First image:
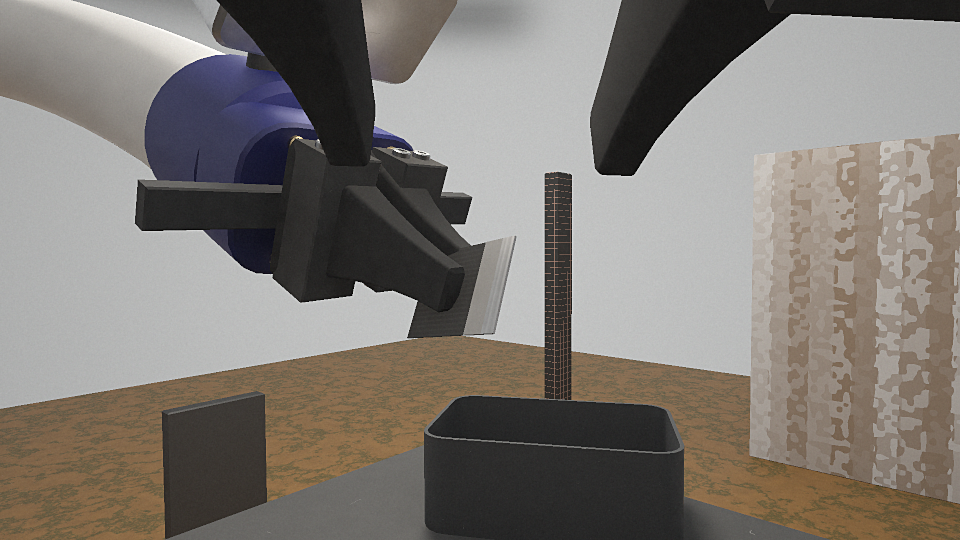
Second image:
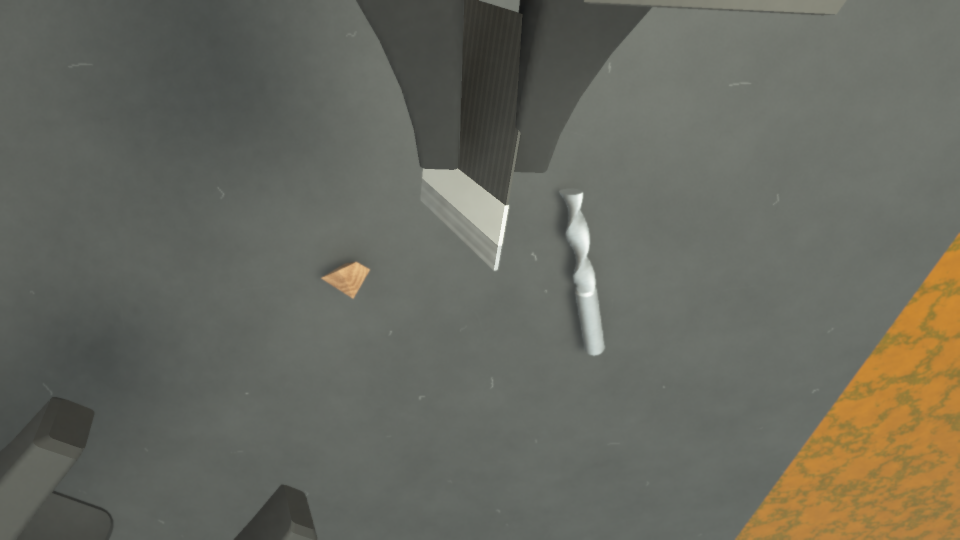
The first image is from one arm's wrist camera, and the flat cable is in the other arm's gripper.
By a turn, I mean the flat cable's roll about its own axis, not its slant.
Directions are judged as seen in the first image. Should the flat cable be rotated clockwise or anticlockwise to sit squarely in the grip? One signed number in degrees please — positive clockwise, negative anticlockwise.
-29

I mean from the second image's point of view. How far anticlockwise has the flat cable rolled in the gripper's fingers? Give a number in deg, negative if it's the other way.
29

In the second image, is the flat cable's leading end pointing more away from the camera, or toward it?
Away
